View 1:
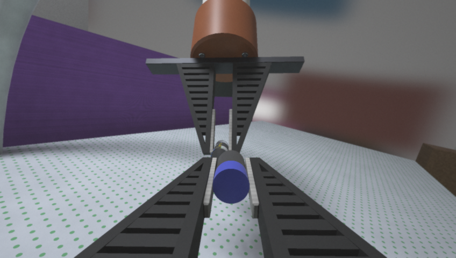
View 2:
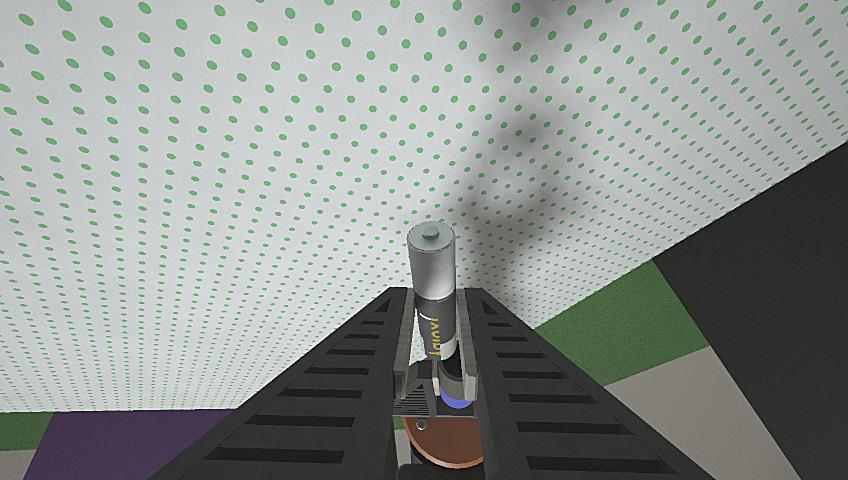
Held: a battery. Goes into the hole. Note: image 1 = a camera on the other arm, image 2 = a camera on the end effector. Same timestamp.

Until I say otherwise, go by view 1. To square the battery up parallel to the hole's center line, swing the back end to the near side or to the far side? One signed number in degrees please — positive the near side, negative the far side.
6
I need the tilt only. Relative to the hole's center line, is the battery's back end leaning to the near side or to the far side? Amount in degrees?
6° to the far side
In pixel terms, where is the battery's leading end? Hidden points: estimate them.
[219, 156]
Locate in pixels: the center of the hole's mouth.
[231, 163]
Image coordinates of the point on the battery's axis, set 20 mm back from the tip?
[221, 151]
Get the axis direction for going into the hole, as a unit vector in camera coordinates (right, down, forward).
[-0.02, 0.14, -0.99]
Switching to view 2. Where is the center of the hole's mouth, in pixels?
[459, 360]
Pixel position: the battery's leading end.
[438, 344]
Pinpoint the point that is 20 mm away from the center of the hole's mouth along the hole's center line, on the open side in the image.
[461, 330]
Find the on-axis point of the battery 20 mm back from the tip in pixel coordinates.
[435, 303]
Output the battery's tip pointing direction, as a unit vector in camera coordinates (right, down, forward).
[0.07, 0.74, 0.67]
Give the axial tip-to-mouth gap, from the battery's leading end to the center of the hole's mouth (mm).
11.4
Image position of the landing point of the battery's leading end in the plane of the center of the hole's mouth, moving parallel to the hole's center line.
[439, 360]
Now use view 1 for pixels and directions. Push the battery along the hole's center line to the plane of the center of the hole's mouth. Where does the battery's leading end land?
[218, 162]
